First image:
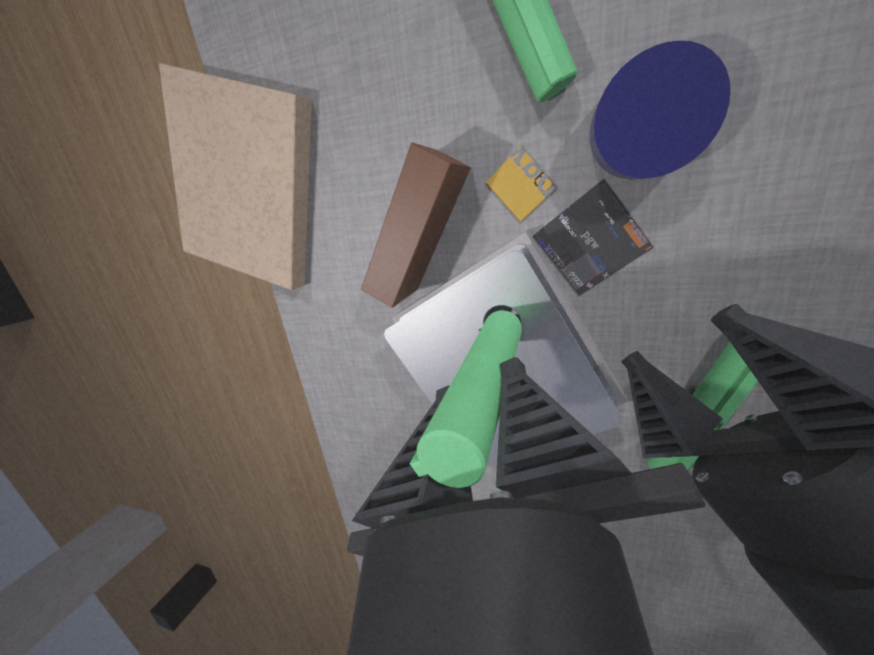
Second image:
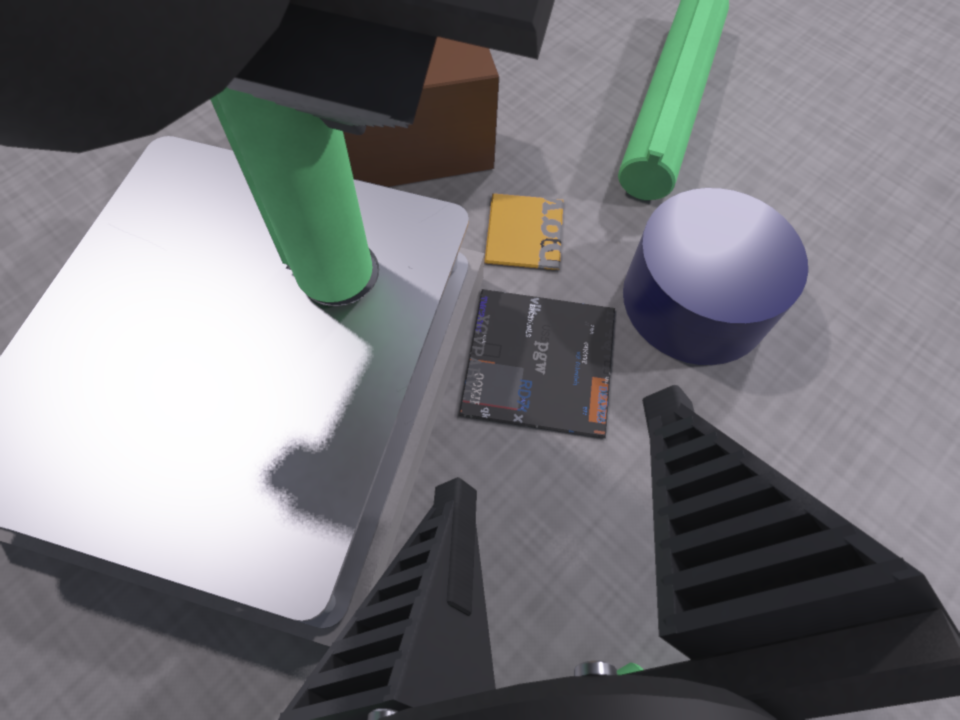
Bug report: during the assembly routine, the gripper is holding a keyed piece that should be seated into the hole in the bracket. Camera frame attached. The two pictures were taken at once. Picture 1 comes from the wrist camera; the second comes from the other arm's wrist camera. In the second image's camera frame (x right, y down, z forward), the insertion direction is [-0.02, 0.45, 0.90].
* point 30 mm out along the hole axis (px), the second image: (314, 192)
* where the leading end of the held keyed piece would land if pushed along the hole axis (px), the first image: (503, 326)
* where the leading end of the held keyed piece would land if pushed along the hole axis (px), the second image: (335, 276)
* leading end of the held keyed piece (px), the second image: (334, 271)
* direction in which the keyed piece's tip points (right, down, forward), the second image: [-0.02, 0.45, 0.90]
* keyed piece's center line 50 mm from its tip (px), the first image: (484, 373)
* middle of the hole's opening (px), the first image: (502, 323)
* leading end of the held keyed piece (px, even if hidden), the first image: (503, 327)
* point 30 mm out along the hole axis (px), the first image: (492, 346)
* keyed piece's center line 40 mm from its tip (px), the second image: (297, 155)
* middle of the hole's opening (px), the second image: (338, 271)
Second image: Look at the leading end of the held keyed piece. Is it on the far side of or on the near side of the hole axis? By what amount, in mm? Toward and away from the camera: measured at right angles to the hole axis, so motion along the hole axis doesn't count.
near side, 1 mm
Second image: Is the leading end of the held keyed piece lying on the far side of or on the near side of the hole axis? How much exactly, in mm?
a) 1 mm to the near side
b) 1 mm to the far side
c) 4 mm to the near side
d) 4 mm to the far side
a
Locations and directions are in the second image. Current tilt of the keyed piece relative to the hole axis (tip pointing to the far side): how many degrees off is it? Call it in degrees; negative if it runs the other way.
0.0
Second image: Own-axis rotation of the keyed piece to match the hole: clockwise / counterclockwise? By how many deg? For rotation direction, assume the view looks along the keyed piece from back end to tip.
counterclockwise, 1.4°
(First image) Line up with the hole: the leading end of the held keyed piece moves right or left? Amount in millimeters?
left, 1 mm
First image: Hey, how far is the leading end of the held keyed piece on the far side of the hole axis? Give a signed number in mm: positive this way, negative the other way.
1
